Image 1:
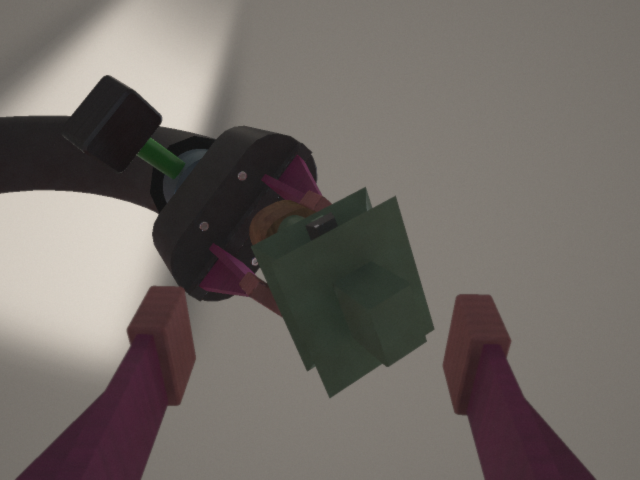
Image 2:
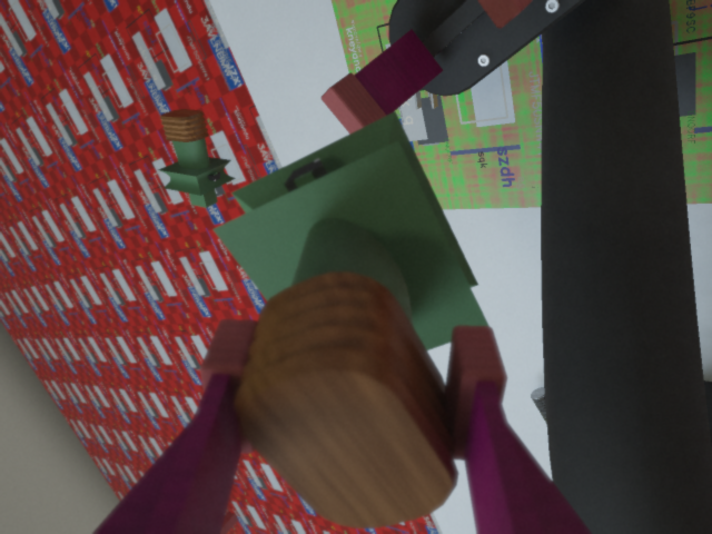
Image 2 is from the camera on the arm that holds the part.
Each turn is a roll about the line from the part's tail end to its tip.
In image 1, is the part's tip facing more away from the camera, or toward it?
toward
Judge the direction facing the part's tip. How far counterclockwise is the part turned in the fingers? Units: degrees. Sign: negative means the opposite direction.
-28
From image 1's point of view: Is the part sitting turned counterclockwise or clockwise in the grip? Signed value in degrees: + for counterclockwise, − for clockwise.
-28
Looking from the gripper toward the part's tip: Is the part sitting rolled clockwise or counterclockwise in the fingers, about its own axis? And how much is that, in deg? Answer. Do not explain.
28 degrees counterclockwise
